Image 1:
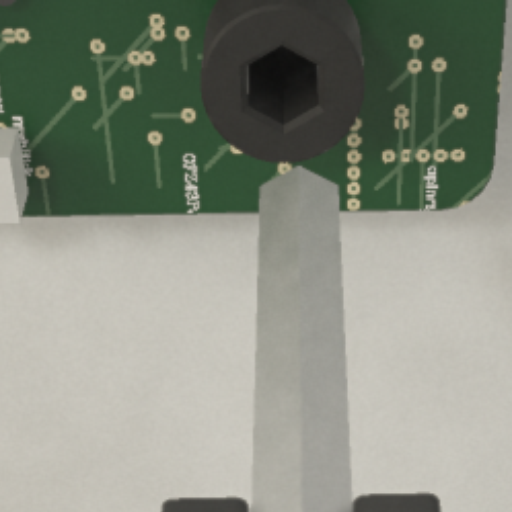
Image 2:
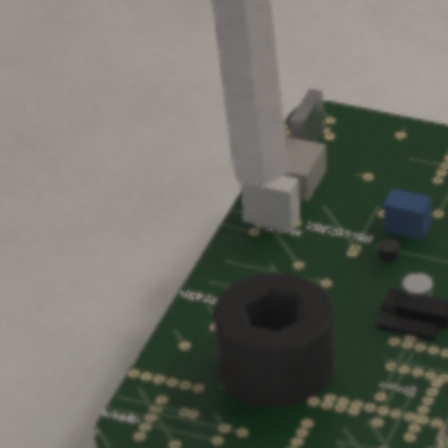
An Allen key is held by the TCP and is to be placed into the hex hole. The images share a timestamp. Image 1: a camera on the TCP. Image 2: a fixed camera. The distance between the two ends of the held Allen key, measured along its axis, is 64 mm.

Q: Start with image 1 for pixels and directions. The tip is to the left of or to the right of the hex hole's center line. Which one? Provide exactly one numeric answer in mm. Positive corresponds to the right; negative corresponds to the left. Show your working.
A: Tip at (299, 203), hex hole at (282, 88)
Gap along the axis ≈ 25.5 mm
Pushed straight in, it lands at (297, 87)
Its miss has a component of 14.6 px to the right
Scale that way ≈ 9.41 px/mm
Offset = 14.6 / 9.41 = 1.6 mm
So: +1.6

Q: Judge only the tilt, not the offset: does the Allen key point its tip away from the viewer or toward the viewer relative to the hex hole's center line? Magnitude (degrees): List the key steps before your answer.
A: If it were straight, the Allen key would be seen about 28° from end-on
It's seen about 31° from end-on
Its back end leans 31 - 28 = 3° away from the viewer, so its tip points toward the viewer
So: Toward, 3°

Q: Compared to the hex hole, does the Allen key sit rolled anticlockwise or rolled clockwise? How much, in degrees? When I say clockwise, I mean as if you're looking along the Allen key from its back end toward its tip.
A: 0°

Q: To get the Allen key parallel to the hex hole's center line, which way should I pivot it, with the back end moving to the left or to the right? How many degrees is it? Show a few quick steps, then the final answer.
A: Tip at (299, 203)
30 mm back along its center line: (301, 402)
If it were straight, that would be at (302, 386)
The difference has a component of 1.7 px to the left
At about 12.69 px/mm, that's 1.7 / 12.69 = 0.1 mm
Its back end leans asin(0.1 / 30) = 0° that way
So: 0°
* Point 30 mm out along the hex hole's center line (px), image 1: (282, 227)
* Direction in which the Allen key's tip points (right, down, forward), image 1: [-0.02, -0.71, 0.70]
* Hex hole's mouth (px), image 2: (273, 309)
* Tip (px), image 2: (260, 170)
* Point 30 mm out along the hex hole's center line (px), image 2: (262, 136)
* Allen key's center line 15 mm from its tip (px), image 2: (249, 75)
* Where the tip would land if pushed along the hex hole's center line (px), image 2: (269, 315)
